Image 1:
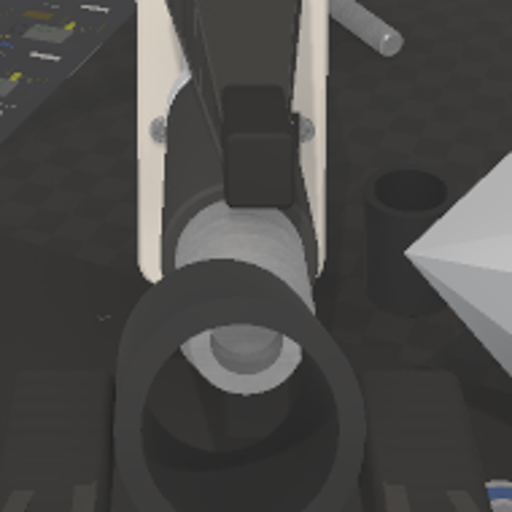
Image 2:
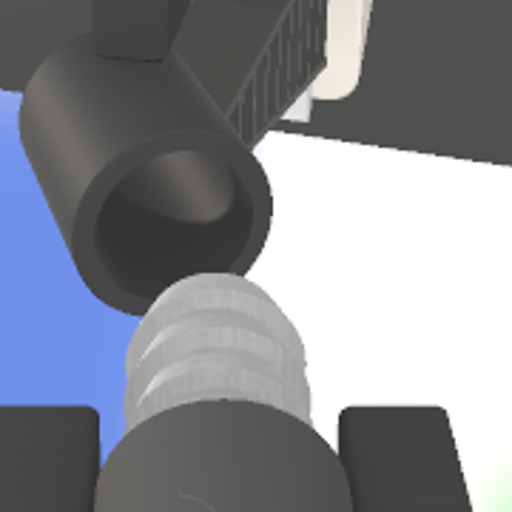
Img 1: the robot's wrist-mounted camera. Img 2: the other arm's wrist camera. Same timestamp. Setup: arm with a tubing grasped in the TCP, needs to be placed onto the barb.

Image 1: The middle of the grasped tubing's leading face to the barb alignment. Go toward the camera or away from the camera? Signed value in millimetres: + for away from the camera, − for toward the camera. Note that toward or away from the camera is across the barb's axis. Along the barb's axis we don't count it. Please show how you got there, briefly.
Image 1: leading end at (220, 365), barb at (246, 340)
Image 2: leading end at (175, 226), barb at (214, 330)
Let g be the gap along the axis, d the offset away from image 1's camera, and s the offset to the right in image 1
s ≈ -3.1 mm
In image 1 it looks 2.3 mm out along the axis: 0.46 g + 0.89 d + 0.02 s = 2.3
In image 2 it looks 10.6 mm out along the axis: 0.61 g - 0.09 d - 0.79 s = 10.6
Solving: g = 12.8 mm, d = -4.0 mm
=> +4.0

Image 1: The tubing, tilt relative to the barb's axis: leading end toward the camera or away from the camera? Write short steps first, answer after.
If it were straight, the tubing would be seen about 28° from end-on
It's seen about 11° from end-on
Its rear end leans 28 - 11 = 17° toward the camera, so its leading end points away from the camera
=> Away
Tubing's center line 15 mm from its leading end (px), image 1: (230, 396)
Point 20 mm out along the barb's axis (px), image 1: (254, 435)
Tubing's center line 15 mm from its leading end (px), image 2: (136, 159)
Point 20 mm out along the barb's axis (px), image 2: (209, 215)
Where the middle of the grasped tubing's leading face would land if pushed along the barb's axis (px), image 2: (175, 301)
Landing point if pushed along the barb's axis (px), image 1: (218, 309)
